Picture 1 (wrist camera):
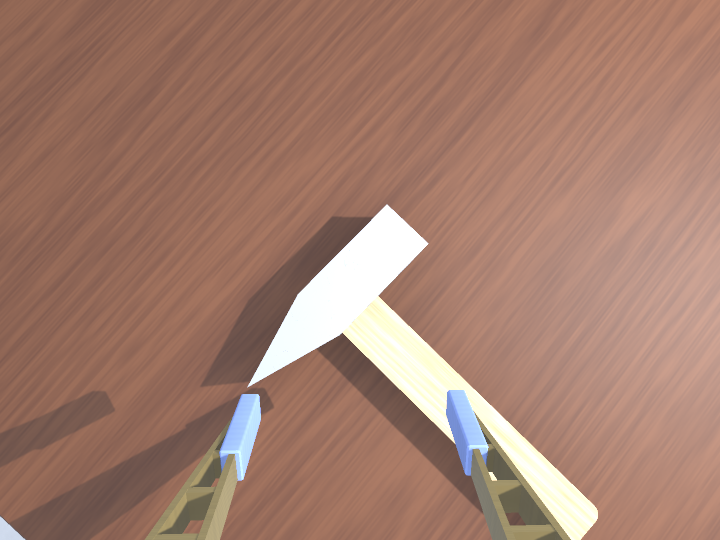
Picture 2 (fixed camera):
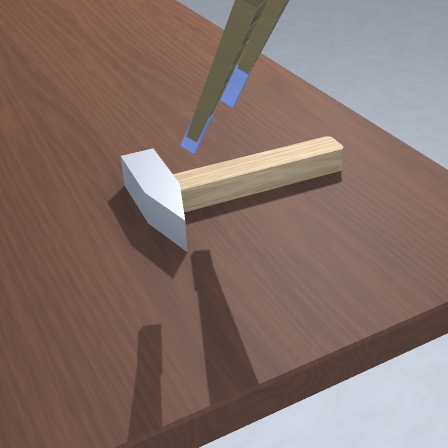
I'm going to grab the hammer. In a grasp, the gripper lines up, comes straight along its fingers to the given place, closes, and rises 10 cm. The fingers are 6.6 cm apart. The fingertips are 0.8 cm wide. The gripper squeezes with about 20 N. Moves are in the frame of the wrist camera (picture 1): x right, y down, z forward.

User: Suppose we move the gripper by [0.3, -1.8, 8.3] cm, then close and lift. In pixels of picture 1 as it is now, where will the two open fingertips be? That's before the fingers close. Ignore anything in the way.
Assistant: [298, 327] and [422, 325]

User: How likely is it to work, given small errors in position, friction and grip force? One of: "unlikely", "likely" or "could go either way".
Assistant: unlikely
